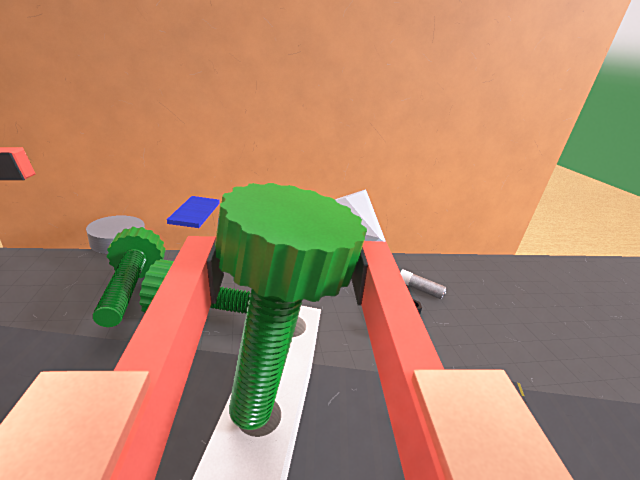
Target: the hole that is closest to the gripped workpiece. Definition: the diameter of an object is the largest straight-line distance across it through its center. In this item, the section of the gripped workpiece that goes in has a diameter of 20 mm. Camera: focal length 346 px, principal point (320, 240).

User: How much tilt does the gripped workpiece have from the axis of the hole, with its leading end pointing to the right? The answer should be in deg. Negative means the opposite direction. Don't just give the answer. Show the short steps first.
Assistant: Leading end at (250, 410)
50 mm back along its center line: (268, 330)
If it were straight, that would be at (254, 328)
The difference has a component of 14.4 px to the right
At about 2.57 px/mm, that's 14.4 / 2.57 = 5.6 mm
Its back end leans asin(5.6 / 50) = 6° that way, so its leading end points to the left
So: -6
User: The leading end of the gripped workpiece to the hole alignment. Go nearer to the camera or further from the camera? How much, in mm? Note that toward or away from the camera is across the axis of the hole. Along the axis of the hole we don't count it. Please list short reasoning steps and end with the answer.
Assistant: Leading end at (250, 410), hole at (259, 414)
Gap along the axis ≈ 4.9 mm
Pushed straight in, it lands at (249, 417)
Its miss has a component of 2.2 px nearer to the camera
Scale that way ≈ 1.97 px/mm
Offset = 2.2 / 1.97 = 1.1 mm
So: further, 1.1 mm
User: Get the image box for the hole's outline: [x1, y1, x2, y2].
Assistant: [235, 395, 281, 436]
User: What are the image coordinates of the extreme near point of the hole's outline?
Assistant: (257, 436)
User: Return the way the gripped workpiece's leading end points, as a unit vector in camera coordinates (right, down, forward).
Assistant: [-0.24, 0.86, 0.46]
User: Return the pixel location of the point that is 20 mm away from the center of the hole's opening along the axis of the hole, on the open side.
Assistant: (261, 386)
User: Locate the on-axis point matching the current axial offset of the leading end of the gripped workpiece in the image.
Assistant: (259, 408)
